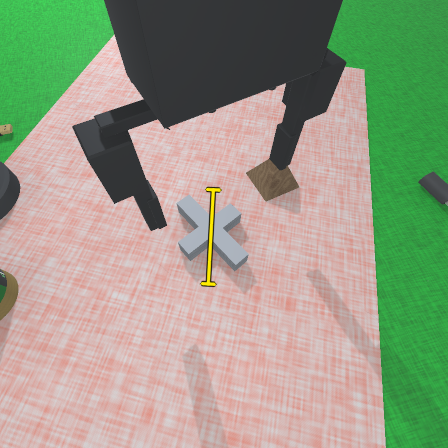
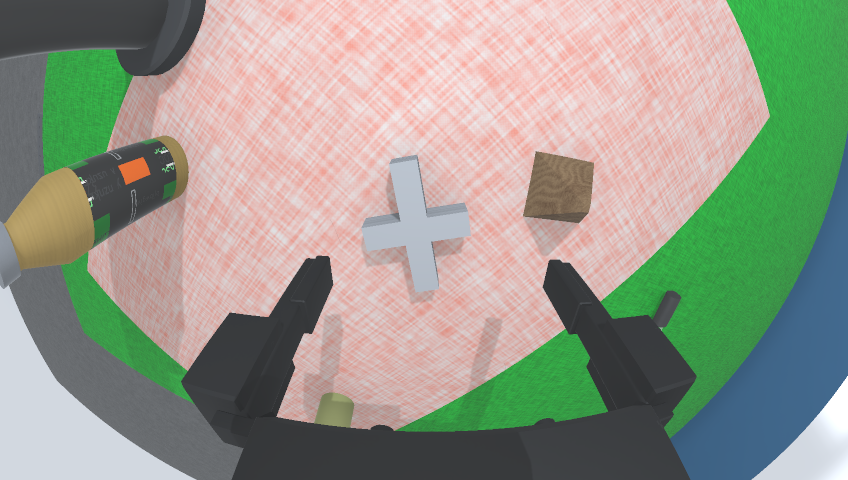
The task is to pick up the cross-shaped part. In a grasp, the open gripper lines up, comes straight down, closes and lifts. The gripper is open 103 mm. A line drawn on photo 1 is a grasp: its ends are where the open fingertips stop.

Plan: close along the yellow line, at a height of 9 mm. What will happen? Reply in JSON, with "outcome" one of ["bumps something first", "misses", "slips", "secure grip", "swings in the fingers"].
{"outcome": "secure grip"}
